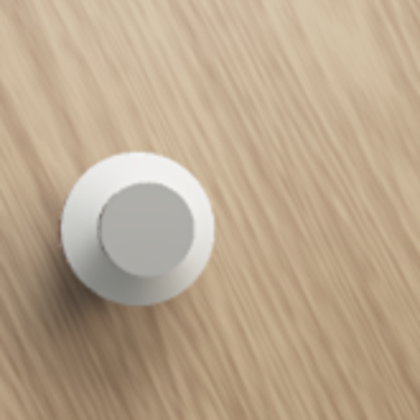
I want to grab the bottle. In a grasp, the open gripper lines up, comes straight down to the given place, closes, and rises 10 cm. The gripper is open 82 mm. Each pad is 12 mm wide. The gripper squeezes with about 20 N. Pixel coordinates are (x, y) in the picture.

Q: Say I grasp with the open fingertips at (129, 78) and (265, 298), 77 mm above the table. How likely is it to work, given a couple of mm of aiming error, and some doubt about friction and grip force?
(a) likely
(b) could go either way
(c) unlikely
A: c
